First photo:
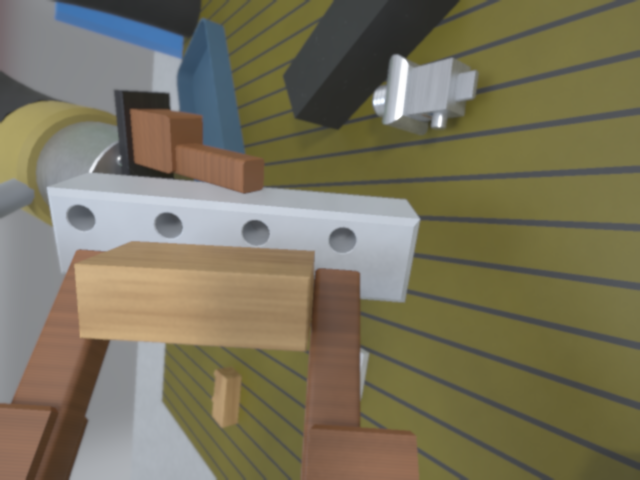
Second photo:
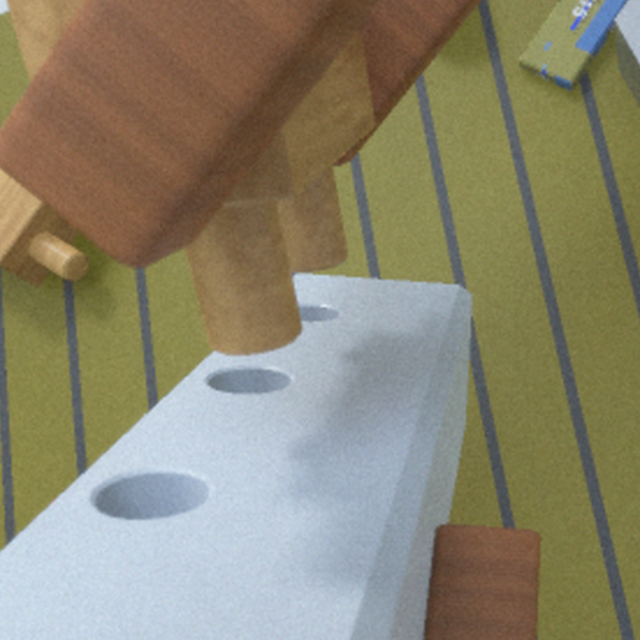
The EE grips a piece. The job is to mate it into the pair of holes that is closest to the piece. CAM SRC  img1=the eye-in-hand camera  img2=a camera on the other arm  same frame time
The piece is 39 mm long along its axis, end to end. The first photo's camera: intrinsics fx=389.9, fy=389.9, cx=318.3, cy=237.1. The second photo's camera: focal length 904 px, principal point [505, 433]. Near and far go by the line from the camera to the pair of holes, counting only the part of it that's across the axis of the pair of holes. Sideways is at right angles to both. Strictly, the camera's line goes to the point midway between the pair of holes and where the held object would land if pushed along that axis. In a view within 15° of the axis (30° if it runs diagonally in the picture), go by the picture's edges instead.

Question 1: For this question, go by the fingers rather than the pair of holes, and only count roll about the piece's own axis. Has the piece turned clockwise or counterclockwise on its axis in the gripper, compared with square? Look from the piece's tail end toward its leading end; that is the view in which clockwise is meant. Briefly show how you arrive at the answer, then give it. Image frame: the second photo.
Across its leading end, its midline runs from [252, 302] to [328, 294]
Square in the fingers, that would run from [252, 301] to [327, 294]
So it's rolled about 2° counterclockwise
Answer: counterclockwise

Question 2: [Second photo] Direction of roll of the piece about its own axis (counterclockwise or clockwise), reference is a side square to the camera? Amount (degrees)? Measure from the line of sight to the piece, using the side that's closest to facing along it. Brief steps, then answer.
Across its leading end, its midline runs from [252, 302] to [328, 294]
Square to the camera, that would run from [251, 304] to [328, 291]
So it's rolled about 14° clockwise
Answer: clockwise, 14°

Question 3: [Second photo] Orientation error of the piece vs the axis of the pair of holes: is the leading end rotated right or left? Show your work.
Leading end at [290, 298]
10 mm back along its center line: [270, 204]
If it were straight, that would be at [287, 203]
The difference has a component of 16.8 px left
At about 10.06 px/mm, that's 16.8 / 10.06 = 1.7 mm
Its tail end leans asin(1.7 / 10) = 10° that way, so its leading end points right
Answer: right

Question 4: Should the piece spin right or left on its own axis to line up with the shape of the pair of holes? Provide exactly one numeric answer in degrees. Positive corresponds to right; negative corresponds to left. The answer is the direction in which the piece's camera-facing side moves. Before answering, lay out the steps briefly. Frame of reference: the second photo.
Across its leading end, its midline runs from [252, 302] to [328, 294]
Matched to the pair of holes, that would run from [252, 301] to [327, 294]
So it's rolled about 2° right
Answer: -2

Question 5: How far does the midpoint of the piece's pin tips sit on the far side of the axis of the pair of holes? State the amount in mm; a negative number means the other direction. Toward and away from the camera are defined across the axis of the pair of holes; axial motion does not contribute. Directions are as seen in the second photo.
-19.8

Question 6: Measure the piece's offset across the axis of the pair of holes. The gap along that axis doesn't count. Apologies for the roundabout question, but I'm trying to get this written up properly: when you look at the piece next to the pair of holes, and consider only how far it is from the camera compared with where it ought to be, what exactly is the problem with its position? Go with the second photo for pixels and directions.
It's too close to the camera

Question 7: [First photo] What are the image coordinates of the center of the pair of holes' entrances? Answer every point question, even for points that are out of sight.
[299, 237]

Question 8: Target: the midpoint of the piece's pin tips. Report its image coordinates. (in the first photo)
[235, 262]

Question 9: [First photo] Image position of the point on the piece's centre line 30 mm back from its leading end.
[205, 294]

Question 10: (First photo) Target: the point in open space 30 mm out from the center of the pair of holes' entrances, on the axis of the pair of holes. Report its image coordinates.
[291, 277]

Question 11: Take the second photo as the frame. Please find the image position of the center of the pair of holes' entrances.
[282, 341]

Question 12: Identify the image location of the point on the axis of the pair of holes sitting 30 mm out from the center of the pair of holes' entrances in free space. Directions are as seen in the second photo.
[274, 98]

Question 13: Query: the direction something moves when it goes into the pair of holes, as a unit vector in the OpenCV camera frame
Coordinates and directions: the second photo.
[-0.07, 0.92, 0.39]

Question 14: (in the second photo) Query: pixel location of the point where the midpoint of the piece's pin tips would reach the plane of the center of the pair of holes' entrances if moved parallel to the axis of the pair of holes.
[292, 395]

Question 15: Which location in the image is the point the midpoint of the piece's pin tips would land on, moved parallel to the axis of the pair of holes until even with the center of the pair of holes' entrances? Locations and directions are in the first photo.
[242, 248]

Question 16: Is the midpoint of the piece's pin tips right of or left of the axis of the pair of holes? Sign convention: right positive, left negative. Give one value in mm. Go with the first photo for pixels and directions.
-16.5
